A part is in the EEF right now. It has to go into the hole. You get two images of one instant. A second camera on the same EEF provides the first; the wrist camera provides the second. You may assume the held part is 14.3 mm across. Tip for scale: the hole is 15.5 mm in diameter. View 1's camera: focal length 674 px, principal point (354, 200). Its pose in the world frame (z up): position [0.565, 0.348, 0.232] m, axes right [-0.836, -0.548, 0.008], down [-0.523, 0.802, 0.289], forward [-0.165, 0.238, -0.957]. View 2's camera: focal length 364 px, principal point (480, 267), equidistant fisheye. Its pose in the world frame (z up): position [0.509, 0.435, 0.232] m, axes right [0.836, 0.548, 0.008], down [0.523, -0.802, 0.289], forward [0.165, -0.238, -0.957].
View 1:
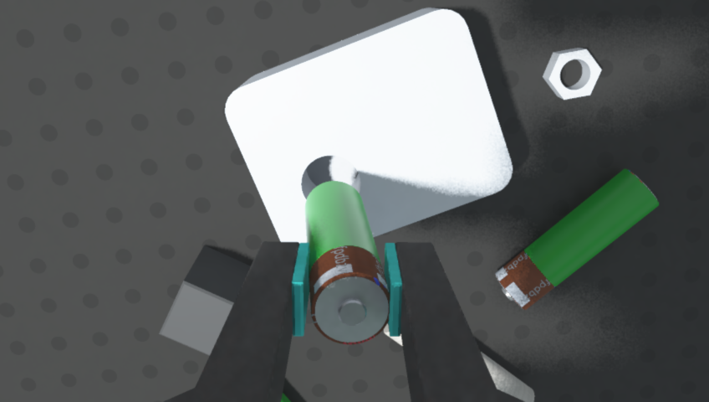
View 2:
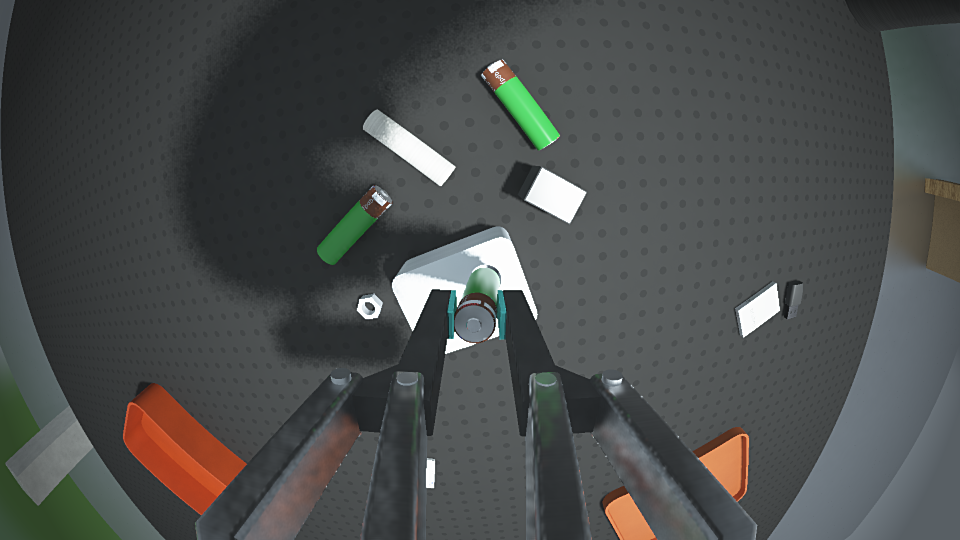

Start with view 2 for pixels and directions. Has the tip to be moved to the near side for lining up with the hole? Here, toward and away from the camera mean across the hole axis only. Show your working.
View 2: tip at (484, 282), hole at (485, 279)
View 1: tip at (334, 208), hole at (330, 184)
Let g be the gap along the axis, d the offset away from view 2's camera, and s the offset to the right in view 2
s ≈ -0.9 mm
In view 2 it looks 1.1 mm out along the axis: 0.32 g + 0.95 d + 0.01 s = 1.1
In view 1 it looks 5.7 mm out along the axis: 0.27 g - 0.95 d + 0.15 s = 5.7
Solving: g = 11.8 mm, d = -2.8 mm
Answer: no
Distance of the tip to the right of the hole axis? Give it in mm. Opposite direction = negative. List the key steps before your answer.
Tip at (484, 282), hole at (485, 279)
Gap along the axis ≈ 11.8 mm
Pushed straight in, it lands at (483, 274)
Its miss has a component of 1.8 px left
Scale that way ≈ 2.06 px/mm
Offset = 1.8 / 2.06 = 0.9 mm
Answer: -0.9
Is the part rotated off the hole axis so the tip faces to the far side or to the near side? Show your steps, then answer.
Tip at (484, 282)
50 mm back along its center line: (474, 324)
If it were straight, that would be at (486, 332)
The difference has a component of 8.7 px to the near side
At about 2.74 px/mm, that's 8.7 / 2.74 = 3.2 mm
Its tail end leans asin(3.2 / 50) = 4° that way, so its tip points to the far side
Answer: far side
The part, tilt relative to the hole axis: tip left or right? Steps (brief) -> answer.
Tip at (484, 282)
50 mm back along its center line: (474, 324)
If it were straight, that would be at (486, 332)
The difference has a component of 12.1 px left
At about 3.08 px/mm, that's 12.1 / 3.08 = 3.9 mm
Its tail end leans asin(3.9 / 50) = 4° that way, so its tip points right
Answer: right
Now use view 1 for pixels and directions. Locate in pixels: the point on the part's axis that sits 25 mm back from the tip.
(341, 250)
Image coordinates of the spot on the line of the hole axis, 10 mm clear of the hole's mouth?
(329, 195)
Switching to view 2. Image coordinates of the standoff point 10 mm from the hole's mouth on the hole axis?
(486, 286)
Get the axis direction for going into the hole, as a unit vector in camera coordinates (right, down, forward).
[-0.01, -0.29, 0.96]
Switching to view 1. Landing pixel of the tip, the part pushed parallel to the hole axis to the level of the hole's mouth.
(335, 194)
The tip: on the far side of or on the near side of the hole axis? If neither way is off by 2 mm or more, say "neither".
far side
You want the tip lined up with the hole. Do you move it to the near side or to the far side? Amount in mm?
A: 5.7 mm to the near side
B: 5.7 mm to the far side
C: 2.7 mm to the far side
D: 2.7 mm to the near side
D
